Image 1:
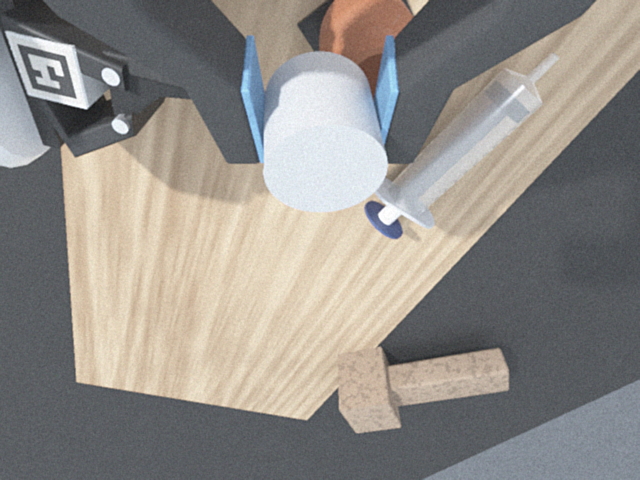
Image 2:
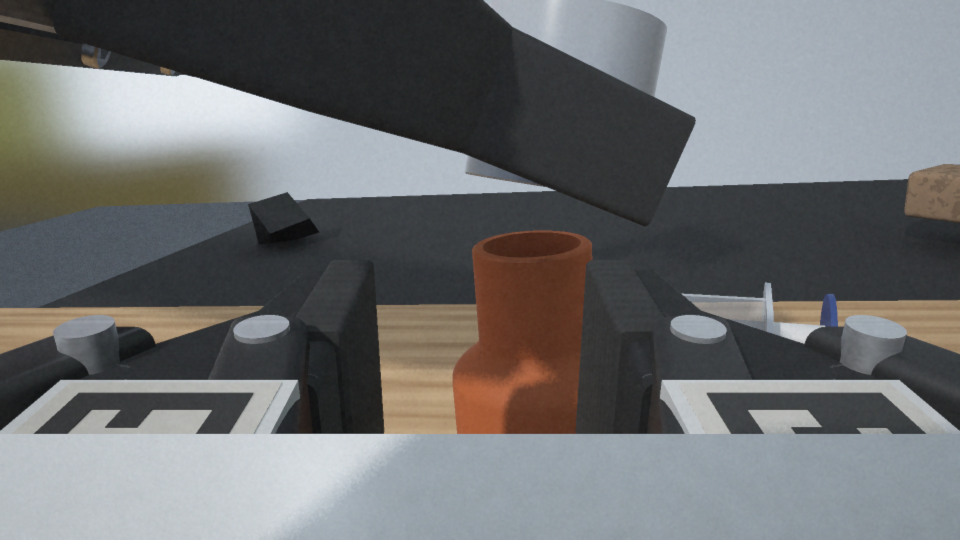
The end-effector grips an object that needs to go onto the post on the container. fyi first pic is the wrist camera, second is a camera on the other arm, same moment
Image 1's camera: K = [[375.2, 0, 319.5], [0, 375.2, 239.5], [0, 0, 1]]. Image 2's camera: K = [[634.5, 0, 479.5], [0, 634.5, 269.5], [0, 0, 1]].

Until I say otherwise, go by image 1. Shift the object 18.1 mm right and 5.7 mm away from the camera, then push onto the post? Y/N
No. Tilt the object's back end 14.5° towards the camera, pivoting on its leading end. Then make that move, and guide it straight on.
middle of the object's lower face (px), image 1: [317, 101]
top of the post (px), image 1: [380, 88]
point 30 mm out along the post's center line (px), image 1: [394, 135]
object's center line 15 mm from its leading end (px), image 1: [321, 140]
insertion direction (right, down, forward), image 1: [0.00, -0.68, 0.73]
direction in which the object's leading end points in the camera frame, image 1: [-0.08, -0.83, 0.55]
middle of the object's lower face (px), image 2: [548, 186]
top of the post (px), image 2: [531, 244]
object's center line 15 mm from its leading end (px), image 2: [564, 94]
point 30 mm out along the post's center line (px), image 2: [523, 89]
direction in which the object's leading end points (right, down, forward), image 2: [-0.15, 0.98, 0.16]
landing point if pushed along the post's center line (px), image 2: [552, 269]
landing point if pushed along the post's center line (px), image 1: [317, 81]

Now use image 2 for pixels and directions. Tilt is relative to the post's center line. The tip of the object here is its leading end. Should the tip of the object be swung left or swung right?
It should be swung right.

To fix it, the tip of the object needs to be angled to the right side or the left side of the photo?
It needs to be angled to the right side.

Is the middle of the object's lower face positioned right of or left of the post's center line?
right
